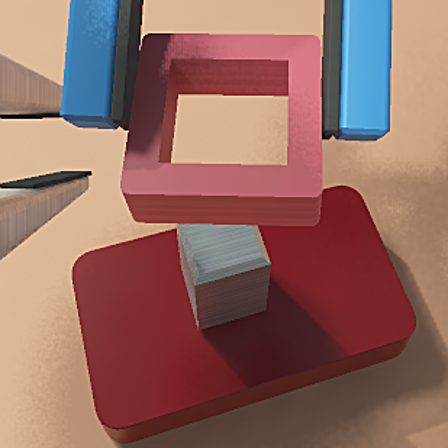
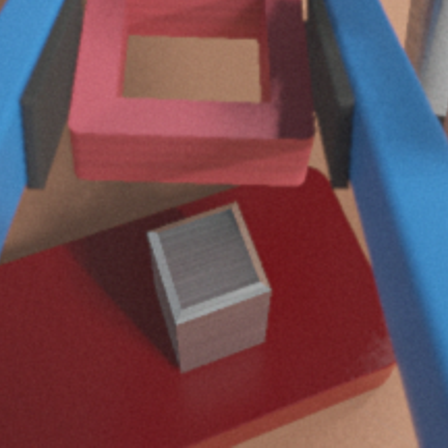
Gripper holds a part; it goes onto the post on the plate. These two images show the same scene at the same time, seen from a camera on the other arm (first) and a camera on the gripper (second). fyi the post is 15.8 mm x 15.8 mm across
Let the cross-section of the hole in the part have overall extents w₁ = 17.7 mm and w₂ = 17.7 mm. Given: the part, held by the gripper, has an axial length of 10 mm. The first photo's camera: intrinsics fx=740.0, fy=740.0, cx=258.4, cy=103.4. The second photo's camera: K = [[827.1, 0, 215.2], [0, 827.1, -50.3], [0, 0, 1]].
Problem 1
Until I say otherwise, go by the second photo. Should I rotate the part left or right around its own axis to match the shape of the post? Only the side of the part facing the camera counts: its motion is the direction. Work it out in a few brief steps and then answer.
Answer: Across its lower end, its midline runs from (85, 86) to (296, 93)
Matched to the post, that would run from (88, 116) to (288, 65)
So it's rolled about 20° left
=> right
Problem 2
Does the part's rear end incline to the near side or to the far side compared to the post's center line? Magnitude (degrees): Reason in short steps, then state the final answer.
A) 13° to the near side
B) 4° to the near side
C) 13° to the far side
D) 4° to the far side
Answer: Lower end at (191, 89)
10 mm back along its center line: (195, 39)
If it were straight, that would be at (190, 43)
The difference has a component of 4.5 px to the far side
At about 6.73 px/mm, that's 4.5 / 6.73 = 0.7 mm
Its rear end leans asin(0.7 / 10) = 4° that way, so its lower end points to the near side
=> D
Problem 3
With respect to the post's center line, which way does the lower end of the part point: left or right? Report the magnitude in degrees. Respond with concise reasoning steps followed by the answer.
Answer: Lower end at (191, 89)
10 mm back along its center line: (195, 39)
If it were straight, that would be at (190, 43)
The difference has a component of 5.0 px right
At about 8.31 px/mm, that's 5.0 / 8.31 = 0.6 mm
Its rear end leans asin(0.6 / 10) = 3° that way, so its lower end points left
=> 3° left
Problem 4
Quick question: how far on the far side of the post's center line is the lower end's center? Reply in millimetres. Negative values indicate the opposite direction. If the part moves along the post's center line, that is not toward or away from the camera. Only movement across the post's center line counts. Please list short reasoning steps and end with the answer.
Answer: The second photo: lower end at (191, 89), post at (207, 256)
The first photo: lower end at (230, 143), post at (222, 236)
Let g be the gap along the axis, d the offset away from the second photo's camera, and s the offset to the right in the second photo
s ≈ -1.6 mm
In the second photo it looks 20.2 mm out along the axis: 0.38 g + 0.93 d + 0.01 s = 20.2
In the first photo it looks 14.2 mm out along the axis: 0.44 g - 0.89 d + 0.03 s = 14.2
Solving: g = 41.8 mm, d = 4.7 mm
=> 4.7
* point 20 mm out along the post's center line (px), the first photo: (221, 187)
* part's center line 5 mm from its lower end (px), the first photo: (228, 126)
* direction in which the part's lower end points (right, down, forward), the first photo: [0.03, 0.54, 0.84]
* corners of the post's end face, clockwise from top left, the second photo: (157, 233), (231, 208), (260, 281), (181, 310)
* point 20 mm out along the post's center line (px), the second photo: (206, 201)
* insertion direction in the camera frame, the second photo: [0.00, 0.68, 0.74]
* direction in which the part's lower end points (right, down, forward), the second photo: [-0.06, 0.73, 0.69]
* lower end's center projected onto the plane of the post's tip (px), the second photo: (197, 228)
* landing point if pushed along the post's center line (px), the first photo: (229, 259)
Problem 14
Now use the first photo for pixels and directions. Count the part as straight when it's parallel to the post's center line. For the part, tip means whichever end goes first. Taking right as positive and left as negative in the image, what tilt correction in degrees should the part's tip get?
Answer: -4°
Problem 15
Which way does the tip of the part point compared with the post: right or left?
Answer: Right
